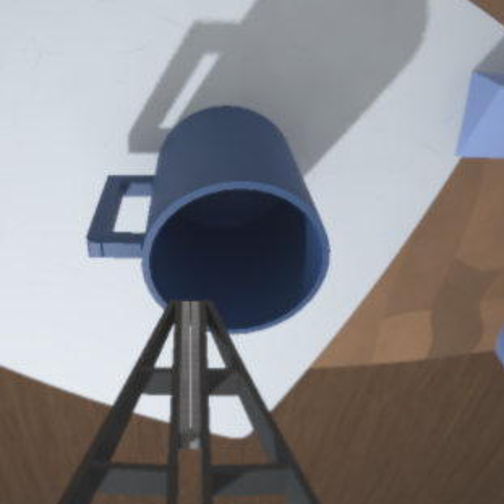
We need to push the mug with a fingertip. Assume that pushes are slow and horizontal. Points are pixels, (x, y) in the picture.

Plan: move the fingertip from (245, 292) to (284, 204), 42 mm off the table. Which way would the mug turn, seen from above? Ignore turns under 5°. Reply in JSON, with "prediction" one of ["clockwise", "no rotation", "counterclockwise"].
{"prediction": "counterclockwise"}
